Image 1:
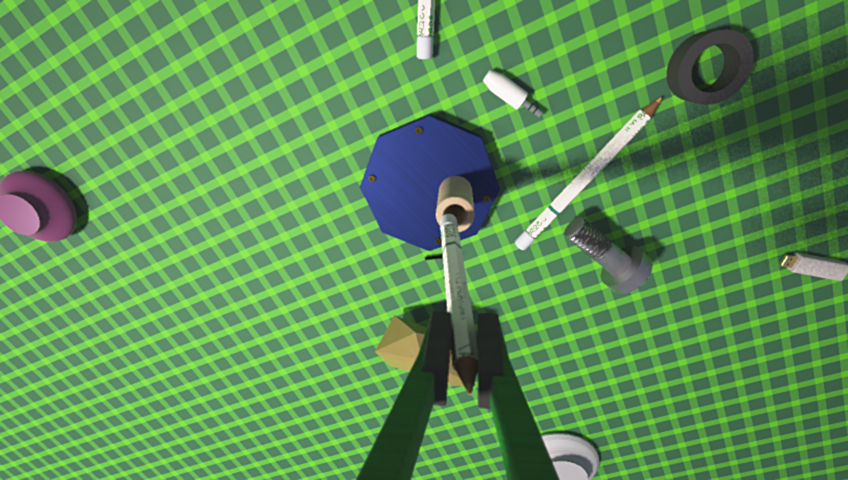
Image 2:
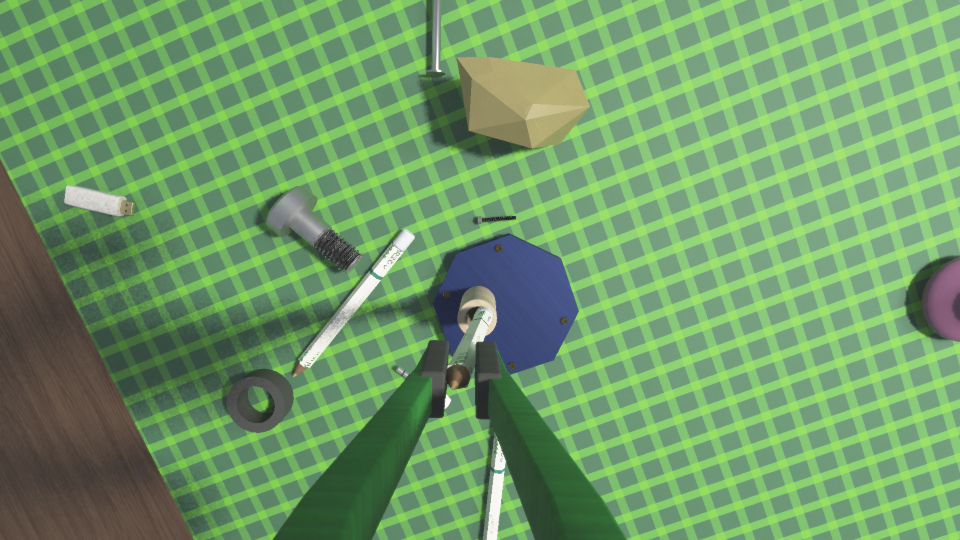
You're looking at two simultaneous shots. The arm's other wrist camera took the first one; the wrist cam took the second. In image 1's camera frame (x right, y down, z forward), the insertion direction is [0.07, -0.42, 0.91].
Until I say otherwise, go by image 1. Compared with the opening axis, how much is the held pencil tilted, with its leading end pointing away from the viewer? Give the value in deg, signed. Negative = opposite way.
-2.8

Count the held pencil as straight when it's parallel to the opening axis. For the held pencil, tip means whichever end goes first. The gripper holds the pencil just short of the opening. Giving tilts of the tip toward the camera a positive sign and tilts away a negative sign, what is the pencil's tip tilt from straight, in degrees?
+2.8°

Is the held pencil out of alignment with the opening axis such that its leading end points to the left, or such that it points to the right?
Left

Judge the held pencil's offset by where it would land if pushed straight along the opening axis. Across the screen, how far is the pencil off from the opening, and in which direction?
3.4 mm to the left

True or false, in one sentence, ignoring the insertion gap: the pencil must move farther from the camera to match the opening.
False, it must not move farther from the camera.
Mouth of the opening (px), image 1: (455, 215)
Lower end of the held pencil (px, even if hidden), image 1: (448, 220)
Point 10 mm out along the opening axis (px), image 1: (455, 222)
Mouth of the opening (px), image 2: (477, 318)
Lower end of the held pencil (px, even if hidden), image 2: (484, 314)
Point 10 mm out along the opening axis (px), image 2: (476, 323)
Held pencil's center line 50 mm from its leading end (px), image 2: (474, 336)
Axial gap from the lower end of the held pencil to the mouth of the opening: 1.4 mm
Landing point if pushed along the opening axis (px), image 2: (484, 314)
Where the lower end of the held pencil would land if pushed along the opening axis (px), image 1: (448, 219)

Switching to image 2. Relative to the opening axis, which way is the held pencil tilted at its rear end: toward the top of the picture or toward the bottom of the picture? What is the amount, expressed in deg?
Up, 3.0 degrees

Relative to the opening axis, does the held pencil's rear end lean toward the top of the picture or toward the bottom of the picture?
Up
